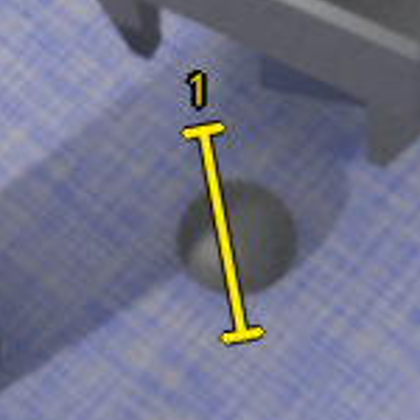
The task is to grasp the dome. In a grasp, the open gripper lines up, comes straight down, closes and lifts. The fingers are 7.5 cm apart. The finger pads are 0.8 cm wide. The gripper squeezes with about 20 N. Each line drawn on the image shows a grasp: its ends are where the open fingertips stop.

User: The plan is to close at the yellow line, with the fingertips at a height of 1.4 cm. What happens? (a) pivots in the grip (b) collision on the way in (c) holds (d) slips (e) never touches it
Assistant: d
